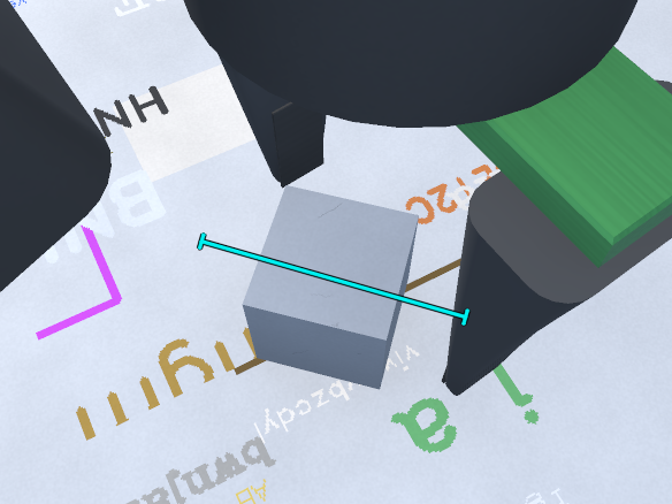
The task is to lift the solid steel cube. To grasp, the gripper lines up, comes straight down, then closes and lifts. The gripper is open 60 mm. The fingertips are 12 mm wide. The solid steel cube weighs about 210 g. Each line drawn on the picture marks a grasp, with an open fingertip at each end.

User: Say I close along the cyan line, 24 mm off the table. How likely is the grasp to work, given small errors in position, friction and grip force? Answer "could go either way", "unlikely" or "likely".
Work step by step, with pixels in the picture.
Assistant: Open fingertips: (201, 241) and (465, 317)
Way in: clear.
The fingers overlap it by 6 mm from their tips.
Width at the pads: 30 mm
Once gripped, the pads press on it head-on.
Weight: about 210 g
Center of mass: (334, 289), 2 mm horizontally from the middle of where it's gripped
The pads can hold that.
Answer: likely
